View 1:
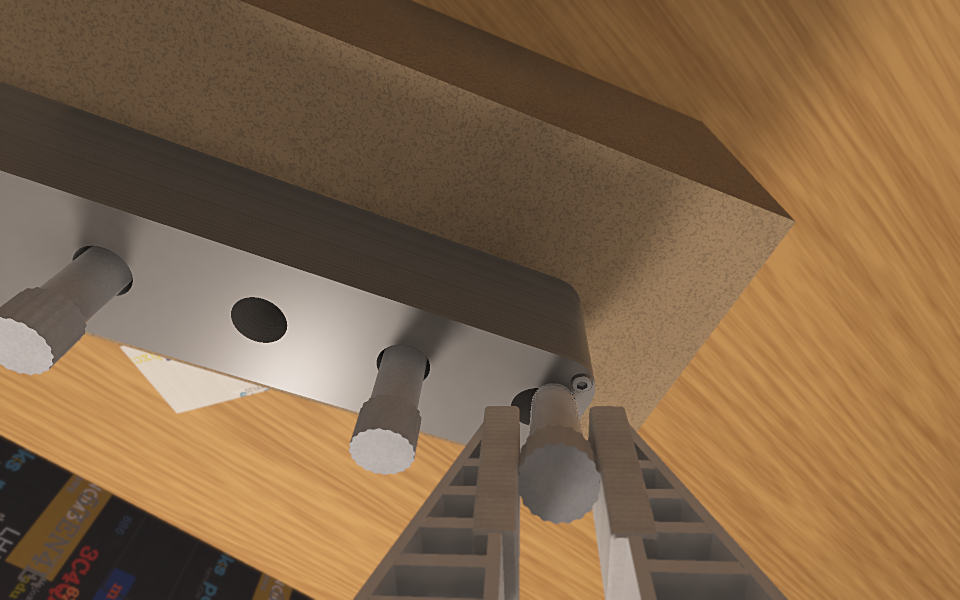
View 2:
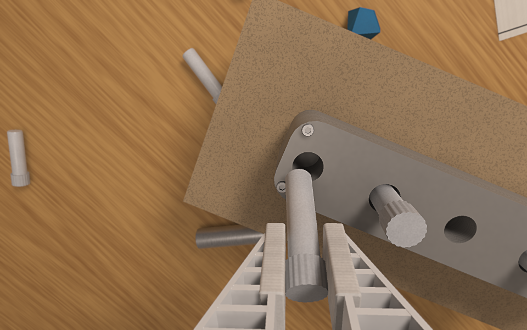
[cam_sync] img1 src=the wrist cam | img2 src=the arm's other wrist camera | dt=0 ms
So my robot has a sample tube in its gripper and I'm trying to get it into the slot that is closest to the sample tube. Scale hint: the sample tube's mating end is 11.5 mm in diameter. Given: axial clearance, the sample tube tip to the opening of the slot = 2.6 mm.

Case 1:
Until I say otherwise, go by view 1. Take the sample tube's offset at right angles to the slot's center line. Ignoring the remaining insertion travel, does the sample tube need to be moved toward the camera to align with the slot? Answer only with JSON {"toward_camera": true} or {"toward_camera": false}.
{"toward_camera": false}

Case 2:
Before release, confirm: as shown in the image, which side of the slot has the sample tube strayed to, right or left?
Right

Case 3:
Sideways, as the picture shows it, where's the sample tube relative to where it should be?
Too far right

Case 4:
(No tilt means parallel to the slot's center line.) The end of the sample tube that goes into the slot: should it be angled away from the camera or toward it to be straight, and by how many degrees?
Toward the camera, 28°

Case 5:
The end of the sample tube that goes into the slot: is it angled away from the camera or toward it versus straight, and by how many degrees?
Away from the camera, 28°
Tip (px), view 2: (298, 177)
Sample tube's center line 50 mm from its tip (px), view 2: (306, 288)
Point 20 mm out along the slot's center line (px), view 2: (310, 182)
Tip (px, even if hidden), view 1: (553, 403)
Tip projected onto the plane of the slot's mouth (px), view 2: (298, 175)
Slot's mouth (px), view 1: (536, 407)
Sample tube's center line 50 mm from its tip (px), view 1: (558, 479)
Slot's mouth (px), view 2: (307, 167)
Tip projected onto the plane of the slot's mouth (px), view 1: (553, 397)
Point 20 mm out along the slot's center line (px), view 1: (539, 466)
